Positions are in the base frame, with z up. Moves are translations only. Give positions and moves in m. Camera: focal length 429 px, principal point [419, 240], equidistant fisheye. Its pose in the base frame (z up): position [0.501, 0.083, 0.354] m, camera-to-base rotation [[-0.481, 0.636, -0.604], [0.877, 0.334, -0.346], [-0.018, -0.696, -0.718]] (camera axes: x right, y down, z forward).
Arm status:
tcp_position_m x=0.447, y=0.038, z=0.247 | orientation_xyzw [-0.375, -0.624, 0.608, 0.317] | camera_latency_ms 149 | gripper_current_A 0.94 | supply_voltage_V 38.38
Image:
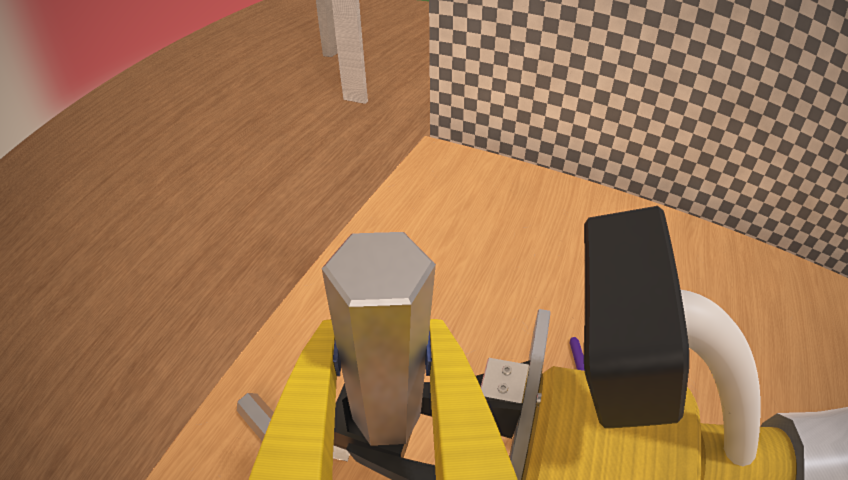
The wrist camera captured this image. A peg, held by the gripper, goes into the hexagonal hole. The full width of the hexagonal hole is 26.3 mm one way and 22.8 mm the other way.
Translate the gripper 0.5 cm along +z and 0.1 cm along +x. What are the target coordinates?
x=0.448, y=0.038, z=0.252

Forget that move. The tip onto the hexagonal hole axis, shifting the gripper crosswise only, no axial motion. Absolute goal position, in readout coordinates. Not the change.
x=0.446, y=0.032, z=0.247
